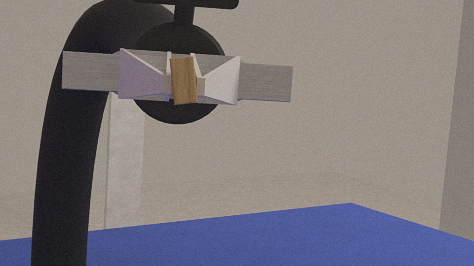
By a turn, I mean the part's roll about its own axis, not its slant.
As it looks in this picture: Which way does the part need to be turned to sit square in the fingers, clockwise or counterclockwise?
Clockwise
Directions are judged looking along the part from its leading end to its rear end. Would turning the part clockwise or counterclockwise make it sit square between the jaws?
Clockwise
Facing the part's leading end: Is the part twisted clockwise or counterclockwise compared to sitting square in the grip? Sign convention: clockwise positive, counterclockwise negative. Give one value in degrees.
-9
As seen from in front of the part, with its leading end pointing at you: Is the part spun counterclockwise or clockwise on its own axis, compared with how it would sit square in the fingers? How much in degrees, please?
9° counterclockwise
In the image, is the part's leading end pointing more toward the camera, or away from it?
Toward
